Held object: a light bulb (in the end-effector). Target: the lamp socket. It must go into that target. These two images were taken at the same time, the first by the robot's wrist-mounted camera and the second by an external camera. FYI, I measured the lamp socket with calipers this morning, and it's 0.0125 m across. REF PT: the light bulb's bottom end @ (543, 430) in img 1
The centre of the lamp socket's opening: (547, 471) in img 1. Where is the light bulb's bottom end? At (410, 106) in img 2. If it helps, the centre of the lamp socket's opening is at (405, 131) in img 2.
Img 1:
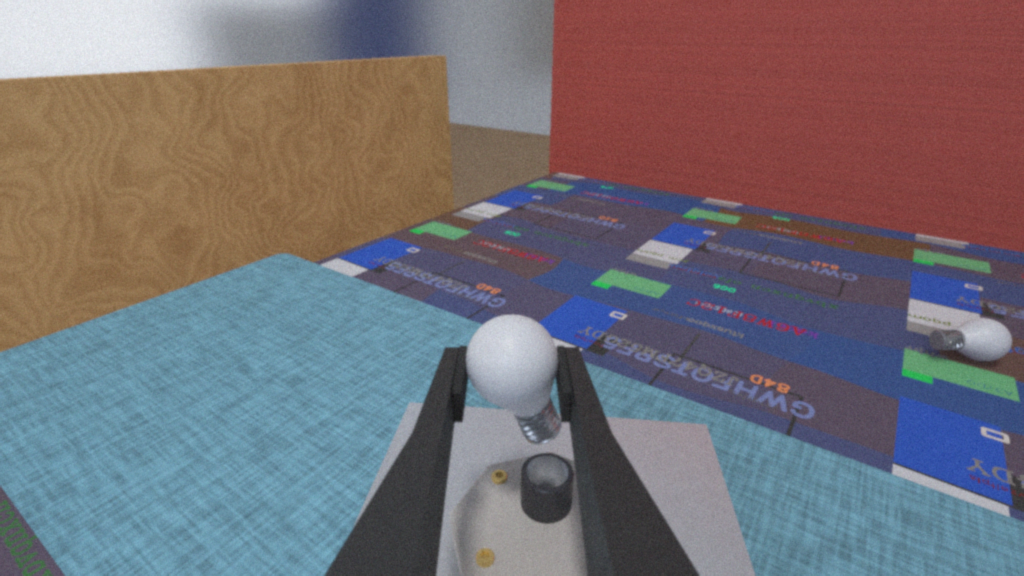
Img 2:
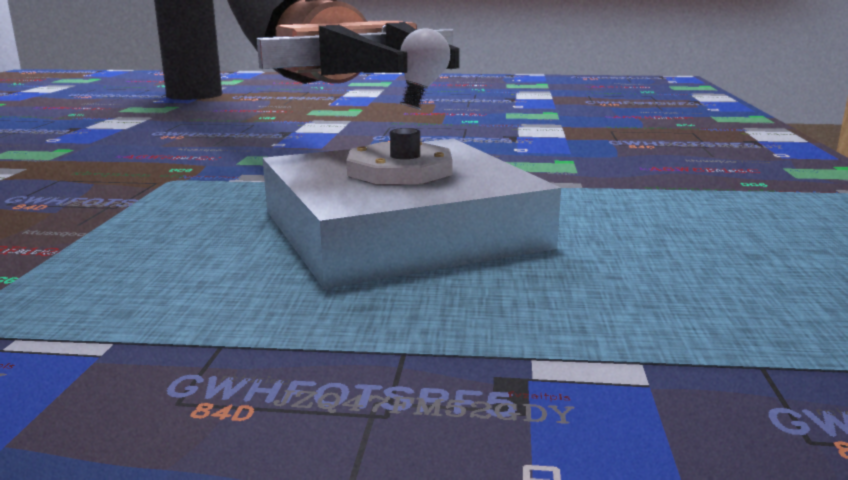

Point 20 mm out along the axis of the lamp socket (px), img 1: (549, 419)
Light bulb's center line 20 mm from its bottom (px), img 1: (520, 379)
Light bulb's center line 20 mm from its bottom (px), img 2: (421, 67)
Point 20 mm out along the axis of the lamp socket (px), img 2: (404, 91)
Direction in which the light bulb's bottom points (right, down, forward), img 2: [-0.28, 0.95, 0.15]
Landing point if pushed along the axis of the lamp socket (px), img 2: (410, 131)
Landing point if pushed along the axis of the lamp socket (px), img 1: (542, 462)
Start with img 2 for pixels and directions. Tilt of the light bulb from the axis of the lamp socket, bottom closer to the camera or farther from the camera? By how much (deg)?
11 degrees closer
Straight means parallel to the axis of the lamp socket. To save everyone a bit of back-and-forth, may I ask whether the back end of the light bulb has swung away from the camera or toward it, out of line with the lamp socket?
Away
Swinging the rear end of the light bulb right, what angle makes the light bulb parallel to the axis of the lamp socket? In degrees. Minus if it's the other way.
-17
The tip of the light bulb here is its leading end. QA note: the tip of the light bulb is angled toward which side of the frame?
Left
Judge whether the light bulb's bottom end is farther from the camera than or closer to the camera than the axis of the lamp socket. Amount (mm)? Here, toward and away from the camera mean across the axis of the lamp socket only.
2 mm closer
